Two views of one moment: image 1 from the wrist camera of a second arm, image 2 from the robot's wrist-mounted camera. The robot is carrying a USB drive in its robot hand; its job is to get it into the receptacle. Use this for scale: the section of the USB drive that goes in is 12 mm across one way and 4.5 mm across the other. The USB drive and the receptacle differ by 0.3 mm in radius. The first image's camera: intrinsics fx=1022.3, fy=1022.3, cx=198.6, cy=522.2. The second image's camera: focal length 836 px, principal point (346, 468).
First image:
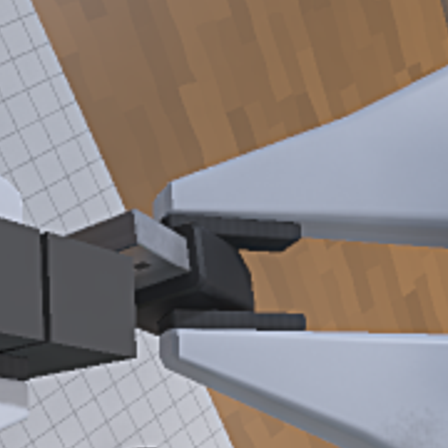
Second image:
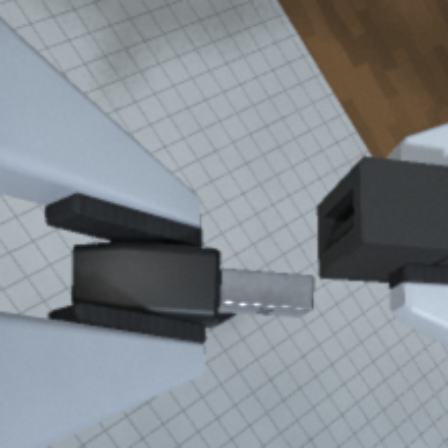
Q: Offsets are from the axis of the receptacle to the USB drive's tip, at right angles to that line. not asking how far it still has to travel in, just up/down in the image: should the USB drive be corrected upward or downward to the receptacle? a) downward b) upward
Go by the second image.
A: b
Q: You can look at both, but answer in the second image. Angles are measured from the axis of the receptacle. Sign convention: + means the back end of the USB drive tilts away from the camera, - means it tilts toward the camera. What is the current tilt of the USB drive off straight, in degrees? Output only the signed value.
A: +10
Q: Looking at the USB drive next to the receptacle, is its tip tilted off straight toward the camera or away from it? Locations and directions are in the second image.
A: Its tip is tilted off toward the camera.
